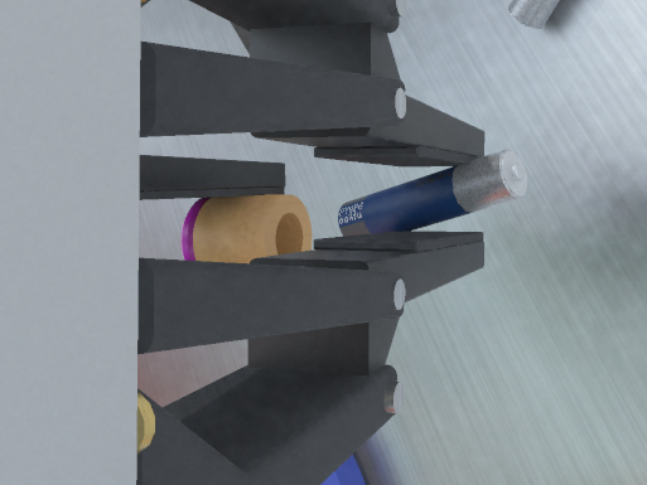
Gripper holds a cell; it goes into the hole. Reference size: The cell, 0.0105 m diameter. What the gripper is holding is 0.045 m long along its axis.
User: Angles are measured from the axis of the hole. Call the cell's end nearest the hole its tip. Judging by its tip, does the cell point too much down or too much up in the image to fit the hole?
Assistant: down
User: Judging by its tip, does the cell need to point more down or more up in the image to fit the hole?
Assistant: up
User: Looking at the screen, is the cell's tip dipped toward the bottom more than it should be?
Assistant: Yes
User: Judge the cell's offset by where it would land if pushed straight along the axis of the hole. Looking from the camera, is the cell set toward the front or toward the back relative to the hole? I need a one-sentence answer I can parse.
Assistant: It is set toward the front.
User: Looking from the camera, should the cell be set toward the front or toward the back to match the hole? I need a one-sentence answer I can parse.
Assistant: It should be set toward the back.
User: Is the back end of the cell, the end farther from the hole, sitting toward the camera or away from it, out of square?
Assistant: Toward the camera
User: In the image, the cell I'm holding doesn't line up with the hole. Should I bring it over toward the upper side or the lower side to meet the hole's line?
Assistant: lower
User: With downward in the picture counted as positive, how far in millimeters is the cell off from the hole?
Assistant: -3.4 mm
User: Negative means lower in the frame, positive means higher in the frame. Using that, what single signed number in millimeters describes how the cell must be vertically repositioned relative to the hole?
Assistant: -3.4 mm
